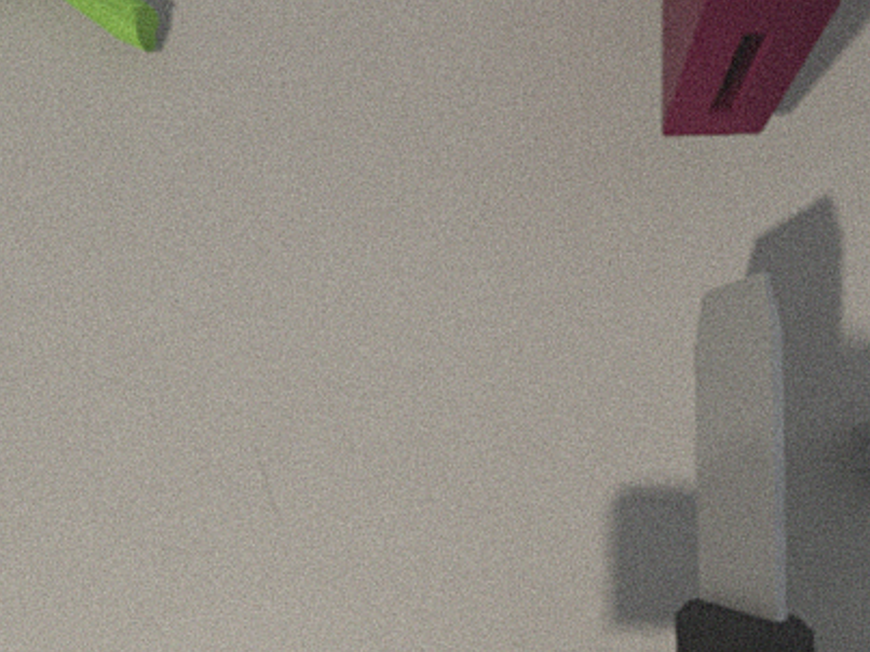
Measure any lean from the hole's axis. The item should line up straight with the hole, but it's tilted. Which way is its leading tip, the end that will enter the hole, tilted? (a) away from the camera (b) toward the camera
b
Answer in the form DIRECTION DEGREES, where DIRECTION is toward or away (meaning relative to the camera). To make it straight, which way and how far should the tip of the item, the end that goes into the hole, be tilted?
away 4
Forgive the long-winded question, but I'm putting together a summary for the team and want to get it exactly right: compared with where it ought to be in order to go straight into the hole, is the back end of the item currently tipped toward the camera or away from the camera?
Away
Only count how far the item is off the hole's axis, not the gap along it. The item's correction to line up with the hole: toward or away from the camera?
Toward
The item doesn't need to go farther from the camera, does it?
No, it doesn't.
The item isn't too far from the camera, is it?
Yes, it is.
